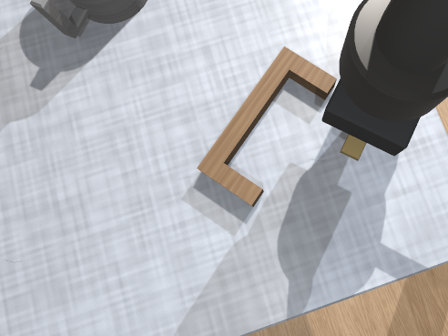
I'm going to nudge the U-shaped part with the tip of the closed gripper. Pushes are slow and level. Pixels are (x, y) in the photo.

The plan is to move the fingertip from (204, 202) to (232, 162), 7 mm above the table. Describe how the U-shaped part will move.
It slides along with almost no turn.
